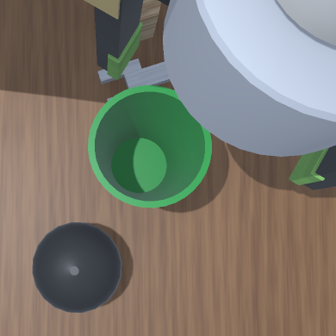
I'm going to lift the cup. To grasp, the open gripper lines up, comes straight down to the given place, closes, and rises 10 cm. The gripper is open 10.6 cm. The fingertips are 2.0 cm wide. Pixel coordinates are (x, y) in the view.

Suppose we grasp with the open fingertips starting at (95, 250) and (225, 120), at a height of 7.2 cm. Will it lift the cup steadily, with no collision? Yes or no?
Yes
